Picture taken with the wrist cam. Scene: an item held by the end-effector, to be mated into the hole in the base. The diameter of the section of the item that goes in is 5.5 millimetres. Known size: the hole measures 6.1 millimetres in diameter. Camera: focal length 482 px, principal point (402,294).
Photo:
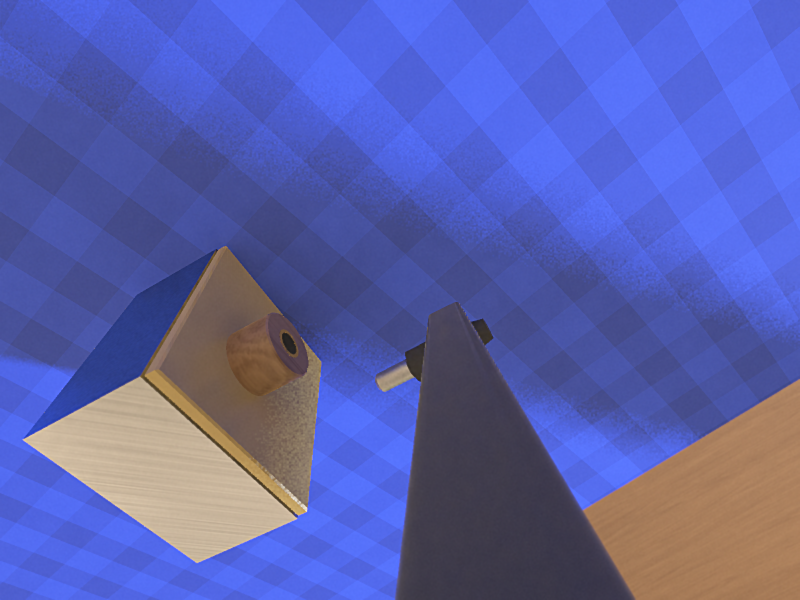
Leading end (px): (378,384)
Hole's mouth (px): (289,343)
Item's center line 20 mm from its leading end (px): (442,351)
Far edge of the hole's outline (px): (293,342)
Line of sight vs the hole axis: 65.7°
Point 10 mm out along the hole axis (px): (322,326)
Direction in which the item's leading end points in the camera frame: [-0.86, 0.47, 0.18]
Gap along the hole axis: 12 mm
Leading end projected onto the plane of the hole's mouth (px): (341,401)
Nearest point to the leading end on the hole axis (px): (328,322)
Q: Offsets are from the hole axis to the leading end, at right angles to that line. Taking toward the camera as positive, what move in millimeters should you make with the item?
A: 15 mm
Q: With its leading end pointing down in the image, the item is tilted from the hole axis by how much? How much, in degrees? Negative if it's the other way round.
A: 1.2
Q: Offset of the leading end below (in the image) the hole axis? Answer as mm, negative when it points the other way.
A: 20
